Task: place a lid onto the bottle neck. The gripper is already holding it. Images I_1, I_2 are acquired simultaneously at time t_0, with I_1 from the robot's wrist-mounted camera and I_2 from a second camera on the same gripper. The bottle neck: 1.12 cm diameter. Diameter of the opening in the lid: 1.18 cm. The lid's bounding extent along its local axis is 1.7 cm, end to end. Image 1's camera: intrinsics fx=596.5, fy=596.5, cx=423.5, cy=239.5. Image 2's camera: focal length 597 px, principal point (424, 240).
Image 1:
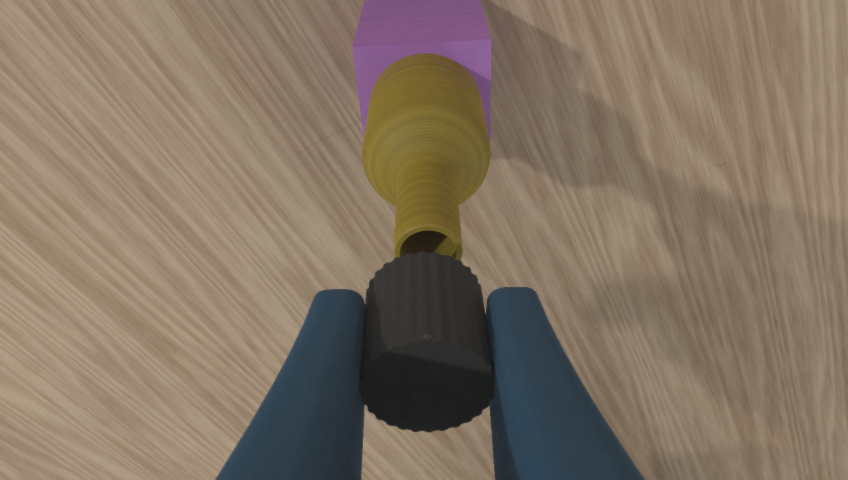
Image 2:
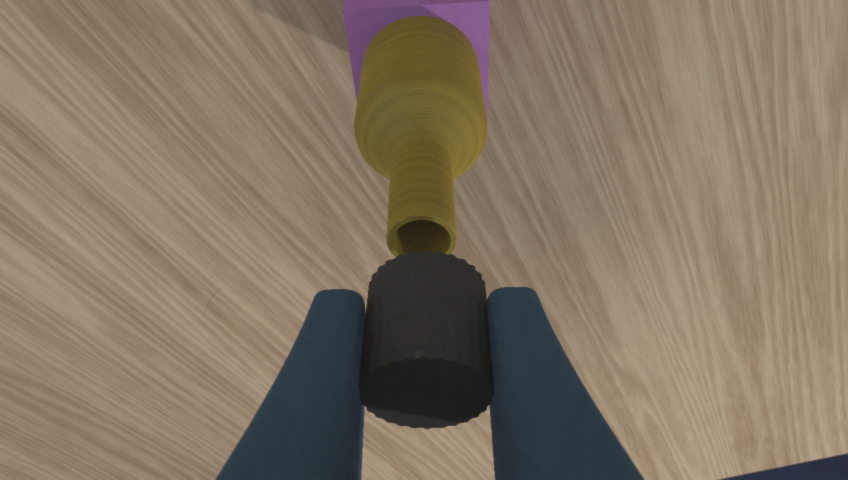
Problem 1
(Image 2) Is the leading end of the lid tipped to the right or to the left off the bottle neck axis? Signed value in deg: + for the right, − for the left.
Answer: 1
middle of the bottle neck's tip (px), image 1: (428, 253)
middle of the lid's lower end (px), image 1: (424, 298)
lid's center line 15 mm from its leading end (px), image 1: (427, 376)
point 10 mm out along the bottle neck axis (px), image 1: (429, 295)
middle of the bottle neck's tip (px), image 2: (421, 241)
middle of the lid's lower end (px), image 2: (427, 291)
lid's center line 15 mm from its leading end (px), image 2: (426, 381)
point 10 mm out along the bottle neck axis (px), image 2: (422, 289)
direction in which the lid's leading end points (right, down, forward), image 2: [0.01, -0.71, 0.71]
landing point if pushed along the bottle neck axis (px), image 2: (426, 241)
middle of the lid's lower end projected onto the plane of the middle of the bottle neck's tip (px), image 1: (423, 253)
